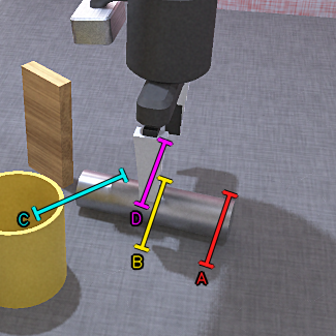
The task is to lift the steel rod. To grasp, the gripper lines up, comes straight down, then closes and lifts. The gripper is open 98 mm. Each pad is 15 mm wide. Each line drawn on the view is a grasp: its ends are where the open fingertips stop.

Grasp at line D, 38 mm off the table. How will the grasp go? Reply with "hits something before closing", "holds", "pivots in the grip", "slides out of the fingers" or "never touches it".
never touches it
